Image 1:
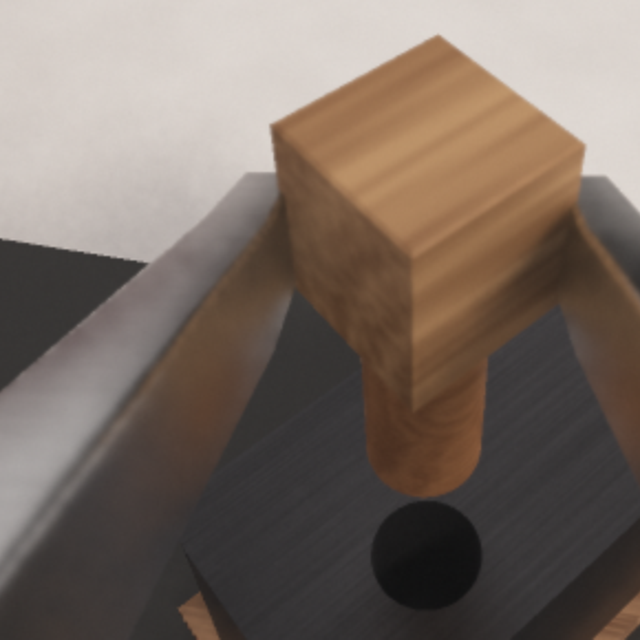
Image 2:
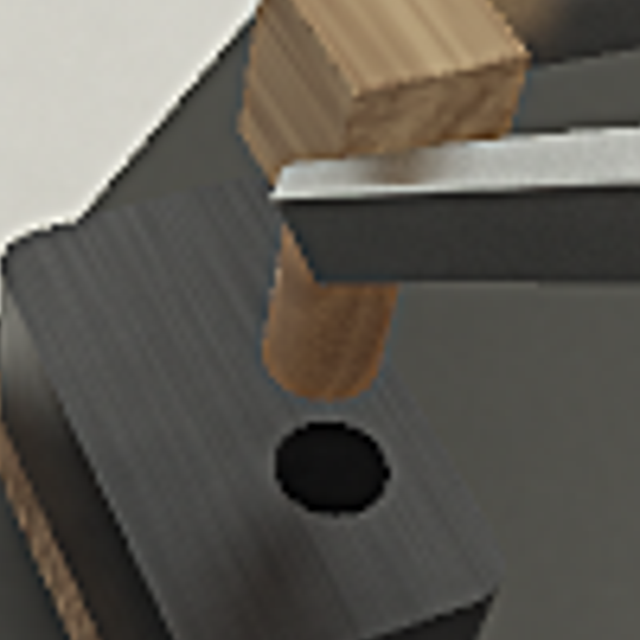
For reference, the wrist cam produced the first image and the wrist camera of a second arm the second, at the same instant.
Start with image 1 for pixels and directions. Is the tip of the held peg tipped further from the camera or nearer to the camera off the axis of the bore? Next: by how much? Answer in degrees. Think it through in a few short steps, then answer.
If it were straight, the held peg would be seen about 29° from end-on
It's seen about 29° from end-on
Its rear end leans 29 - 29 = 0°
So: 0 deg
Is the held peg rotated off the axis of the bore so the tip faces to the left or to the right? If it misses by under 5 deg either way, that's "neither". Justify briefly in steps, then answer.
Tip at [423, 449]
50 mm back along its center line: [425, 234]
If it were straight, that would be at [412, 233]
The difference has a component of 13.1 px to the right
At about 8.48 px/mm, that's 13.1 / 8.48 = 1.5 mm
Its rear end leans asin(1.5 / 50) = 2° that way, so its tip points to the left
So: neither
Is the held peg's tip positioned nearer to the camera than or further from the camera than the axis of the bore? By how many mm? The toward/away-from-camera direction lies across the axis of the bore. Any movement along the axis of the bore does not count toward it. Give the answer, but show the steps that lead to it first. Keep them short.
Image 1: tip at [423, 449], bore at [426, 553]
Image 2: tip at [319, 364], bore at [331, 468]
Let g be the gap along the axis, d the offset away from image 1's camera, and s the offset to the right in image 1
s ≈ 0.4 mm
In image 1 it looks 14.4 mm out along the axis: 0.41 g + 0.91 d = 14.4
In image 2 it looks 14.1 mm out along the axis: 0.59 g + 0.01 d + 0.81 s = 14.1
Solving: g = 23.3 mm, d = 5.3 mm
So: 5.3 mm further
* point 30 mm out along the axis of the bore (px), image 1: [421, 459]
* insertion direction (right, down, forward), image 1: [0.03, 0.73, 0.69]
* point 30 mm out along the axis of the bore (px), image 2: [360, 346]
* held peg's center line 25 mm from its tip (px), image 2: [345, 245]
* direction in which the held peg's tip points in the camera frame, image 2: [-0.07, 0.62, 0.78]
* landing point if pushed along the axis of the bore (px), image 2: [299, 457]
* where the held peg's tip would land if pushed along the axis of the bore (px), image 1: [427, 522]
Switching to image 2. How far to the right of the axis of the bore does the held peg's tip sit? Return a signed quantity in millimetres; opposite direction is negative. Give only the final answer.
-5.2
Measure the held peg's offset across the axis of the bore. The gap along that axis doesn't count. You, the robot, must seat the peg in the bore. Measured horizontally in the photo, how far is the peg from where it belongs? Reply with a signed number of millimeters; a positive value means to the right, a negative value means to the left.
-5.2 mm
